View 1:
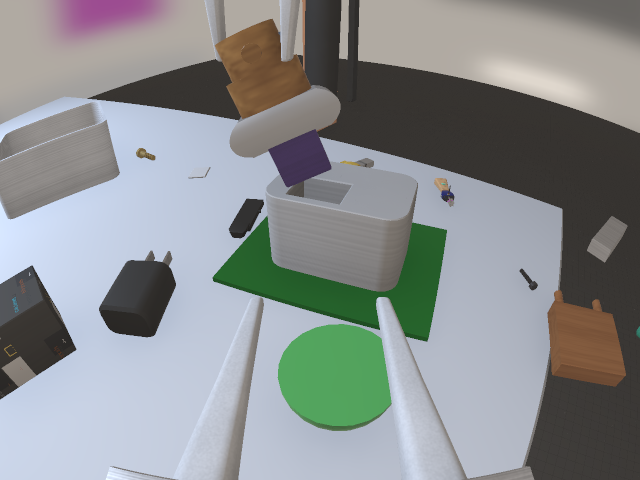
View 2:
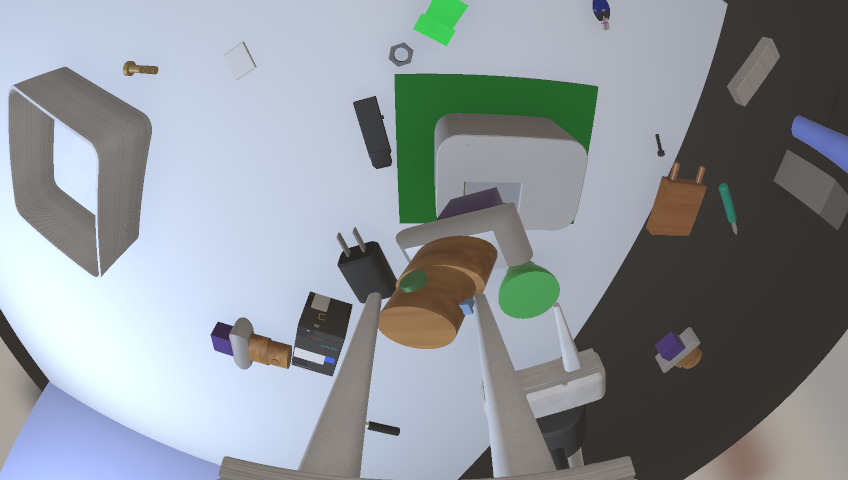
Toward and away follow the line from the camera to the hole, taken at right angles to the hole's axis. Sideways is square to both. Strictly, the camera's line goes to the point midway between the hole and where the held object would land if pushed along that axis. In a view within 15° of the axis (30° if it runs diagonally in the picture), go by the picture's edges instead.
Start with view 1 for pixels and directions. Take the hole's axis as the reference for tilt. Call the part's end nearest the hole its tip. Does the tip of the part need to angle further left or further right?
Further left
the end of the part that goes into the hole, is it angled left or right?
right
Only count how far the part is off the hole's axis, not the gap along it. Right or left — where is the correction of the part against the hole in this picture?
Right
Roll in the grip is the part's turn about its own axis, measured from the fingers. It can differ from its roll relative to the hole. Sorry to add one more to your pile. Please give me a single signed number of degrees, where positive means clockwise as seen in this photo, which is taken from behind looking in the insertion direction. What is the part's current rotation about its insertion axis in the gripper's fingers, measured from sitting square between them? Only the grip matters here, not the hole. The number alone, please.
-28
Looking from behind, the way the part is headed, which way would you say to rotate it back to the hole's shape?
Clockwise.
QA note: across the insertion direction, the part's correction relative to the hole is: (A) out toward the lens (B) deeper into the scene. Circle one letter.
A
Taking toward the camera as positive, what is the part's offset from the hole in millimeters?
-3 mm
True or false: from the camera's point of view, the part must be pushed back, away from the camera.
False
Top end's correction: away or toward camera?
toward
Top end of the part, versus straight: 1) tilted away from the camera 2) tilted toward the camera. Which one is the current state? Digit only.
1
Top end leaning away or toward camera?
away
